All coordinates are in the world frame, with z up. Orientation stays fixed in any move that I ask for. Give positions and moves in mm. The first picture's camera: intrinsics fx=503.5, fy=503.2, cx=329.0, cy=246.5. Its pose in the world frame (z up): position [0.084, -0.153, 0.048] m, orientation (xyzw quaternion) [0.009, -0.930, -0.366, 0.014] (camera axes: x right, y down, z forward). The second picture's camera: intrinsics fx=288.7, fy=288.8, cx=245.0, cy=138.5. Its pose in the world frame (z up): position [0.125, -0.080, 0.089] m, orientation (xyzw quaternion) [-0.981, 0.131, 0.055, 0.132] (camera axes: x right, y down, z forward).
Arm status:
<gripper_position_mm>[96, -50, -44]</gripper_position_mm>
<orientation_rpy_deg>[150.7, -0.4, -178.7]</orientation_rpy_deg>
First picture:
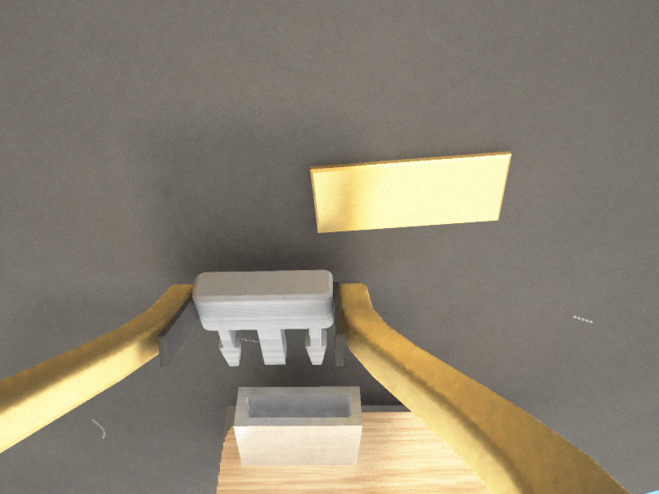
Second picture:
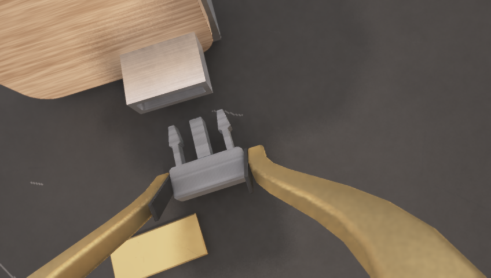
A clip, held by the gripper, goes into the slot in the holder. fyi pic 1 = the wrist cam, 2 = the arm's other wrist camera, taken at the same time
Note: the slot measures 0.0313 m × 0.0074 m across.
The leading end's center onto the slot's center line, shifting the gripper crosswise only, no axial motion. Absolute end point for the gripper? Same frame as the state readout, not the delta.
[89, -50, -33]
